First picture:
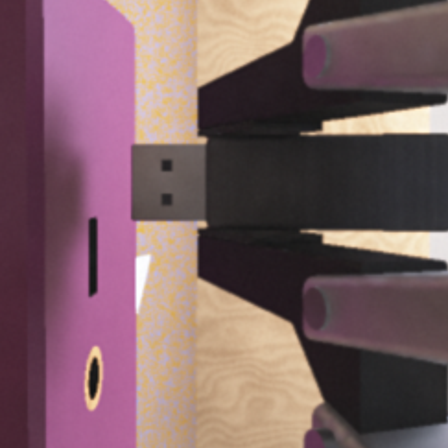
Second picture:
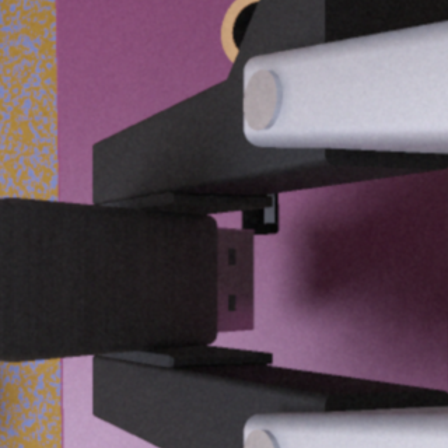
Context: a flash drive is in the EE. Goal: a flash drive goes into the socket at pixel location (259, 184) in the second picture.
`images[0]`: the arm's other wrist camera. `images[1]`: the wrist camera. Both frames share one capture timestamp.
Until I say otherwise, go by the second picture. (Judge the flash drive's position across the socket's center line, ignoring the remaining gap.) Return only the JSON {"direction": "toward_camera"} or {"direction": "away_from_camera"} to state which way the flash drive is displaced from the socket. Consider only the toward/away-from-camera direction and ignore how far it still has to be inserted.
{"direction": "toward_camera"}
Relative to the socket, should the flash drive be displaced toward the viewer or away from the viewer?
Away from the viewer
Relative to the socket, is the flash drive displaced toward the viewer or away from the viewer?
Toward the viewer
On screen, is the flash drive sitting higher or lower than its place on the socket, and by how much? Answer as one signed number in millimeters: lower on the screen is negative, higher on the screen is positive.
-11.9 mm
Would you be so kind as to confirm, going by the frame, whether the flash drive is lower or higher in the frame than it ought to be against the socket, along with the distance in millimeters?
Lower, 11.9 mm
